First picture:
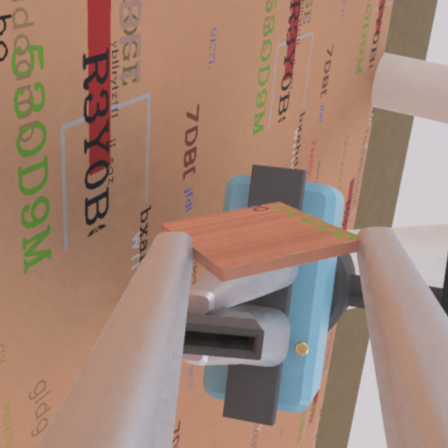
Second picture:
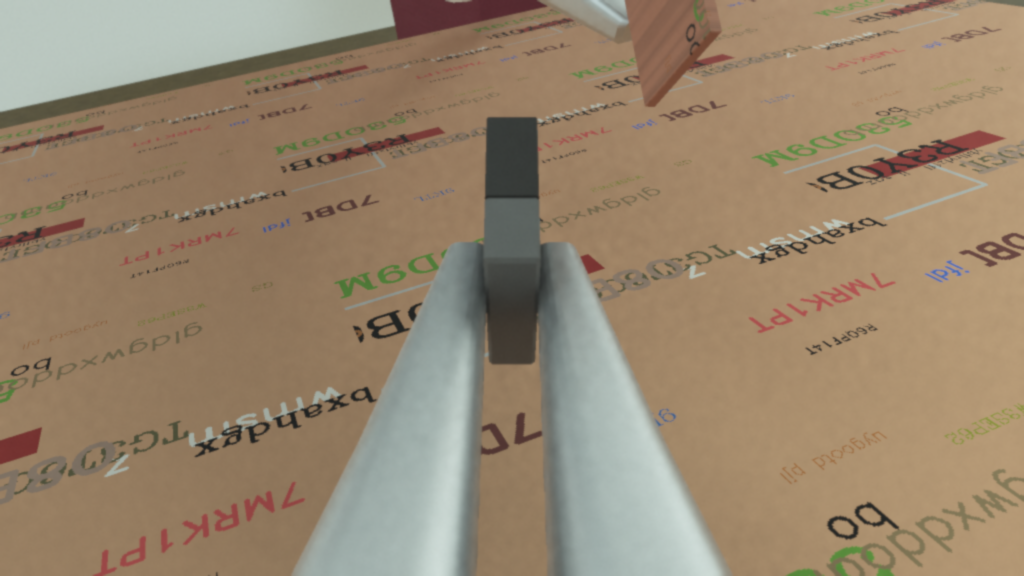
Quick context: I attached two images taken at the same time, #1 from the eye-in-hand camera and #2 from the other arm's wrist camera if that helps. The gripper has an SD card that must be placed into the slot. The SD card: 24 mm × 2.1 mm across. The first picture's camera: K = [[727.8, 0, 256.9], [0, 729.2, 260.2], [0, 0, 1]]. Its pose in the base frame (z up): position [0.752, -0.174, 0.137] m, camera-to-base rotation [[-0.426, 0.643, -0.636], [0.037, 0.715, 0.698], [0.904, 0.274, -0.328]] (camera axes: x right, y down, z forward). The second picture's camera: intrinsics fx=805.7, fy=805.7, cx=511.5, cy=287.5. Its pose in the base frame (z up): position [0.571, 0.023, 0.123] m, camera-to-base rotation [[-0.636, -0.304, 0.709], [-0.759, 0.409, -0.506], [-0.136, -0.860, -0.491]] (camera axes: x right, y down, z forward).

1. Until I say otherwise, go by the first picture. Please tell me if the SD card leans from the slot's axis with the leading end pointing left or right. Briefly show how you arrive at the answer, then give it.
Leading end at (222, 217)
30 mm back along its center line: (290, 256)
If it were straight, that would be at (239, 225)
The difference has a component of 51.9 px right
At about 6.51 px/mm, that's 51.9 / 6.51 = 8.0 mm
Its back end leans asin(8.0 / 30) = 15° that way, so its leading end points left
=> left
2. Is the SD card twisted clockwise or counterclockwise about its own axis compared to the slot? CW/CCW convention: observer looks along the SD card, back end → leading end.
counterclockwise
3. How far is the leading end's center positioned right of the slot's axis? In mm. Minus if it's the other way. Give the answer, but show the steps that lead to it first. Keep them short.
Leading end at (222, 217), slot at (200, 339)
Gap along the axis ≈ 24.5 mm
Pushed straight in, it lands at (212, 213)
Its miss has a component of 13.3 px right
Scale that way ≈ 4.44 px/mm
Offset = 13.3 / 4.44 = 3.0 mm
=> +3.0
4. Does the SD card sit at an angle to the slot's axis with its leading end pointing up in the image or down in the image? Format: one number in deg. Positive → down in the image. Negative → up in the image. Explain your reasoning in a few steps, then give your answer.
Leading end at (222, 217)
30 mm back along its center line: (290, 256)
If it were straight, that would be at (239, 225)
The difference has a component of 32.2 px down in the image
At about 6.58 px/mm, that's 32.2 / 6.58 = 4.9 mm
Its back end leans asin(4.9 / 30) = 9° that way, so its leading end points up in the image
=> -9
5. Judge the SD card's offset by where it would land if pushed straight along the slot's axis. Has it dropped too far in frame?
No
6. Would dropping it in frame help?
Yes
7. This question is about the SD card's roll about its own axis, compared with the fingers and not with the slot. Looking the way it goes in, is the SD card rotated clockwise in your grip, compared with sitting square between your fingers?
No
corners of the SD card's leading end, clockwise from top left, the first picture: (160, 223), (278, 201), (279, 211), (162, 234)
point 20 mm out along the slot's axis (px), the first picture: (205, 360)
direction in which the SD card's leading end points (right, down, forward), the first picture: [-0.39, -0.25, 0.89]
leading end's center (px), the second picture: (680, 72)
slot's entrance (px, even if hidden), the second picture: (511, 183)
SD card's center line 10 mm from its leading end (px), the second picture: (670, 21)
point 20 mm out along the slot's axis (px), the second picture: (511, 89)
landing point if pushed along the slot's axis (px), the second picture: (698, 185)
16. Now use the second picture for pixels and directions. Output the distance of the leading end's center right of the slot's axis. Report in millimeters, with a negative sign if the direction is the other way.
+28.4
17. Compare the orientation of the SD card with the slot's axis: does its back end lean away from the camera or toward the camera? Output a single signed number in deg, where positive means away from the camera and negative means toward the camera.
-17
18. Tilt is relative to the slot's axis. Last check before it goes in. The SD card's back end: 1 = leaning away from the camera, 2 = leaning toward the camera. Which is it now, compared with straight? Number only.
2
